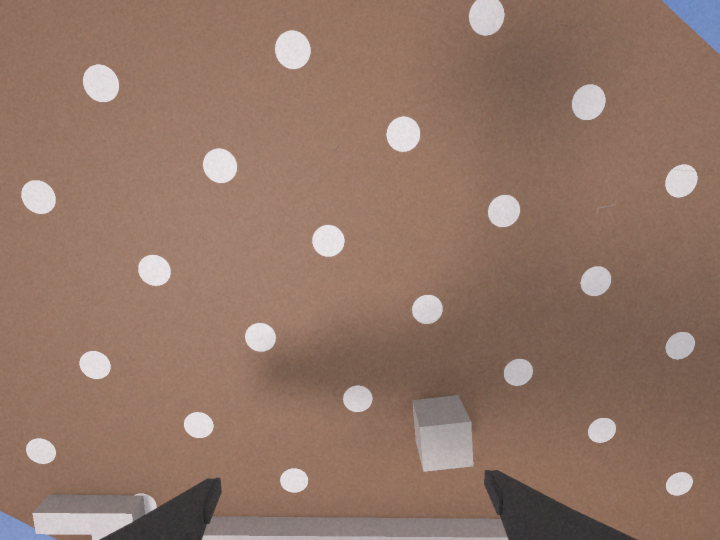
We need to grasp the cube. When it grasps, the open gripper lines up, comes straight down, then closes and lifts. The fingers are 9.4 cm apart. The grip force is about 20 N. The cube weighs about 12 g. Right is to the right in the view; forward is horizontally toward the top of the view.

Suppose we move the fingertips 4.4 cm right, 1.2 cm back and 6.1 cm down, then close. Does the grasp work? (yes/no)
yes
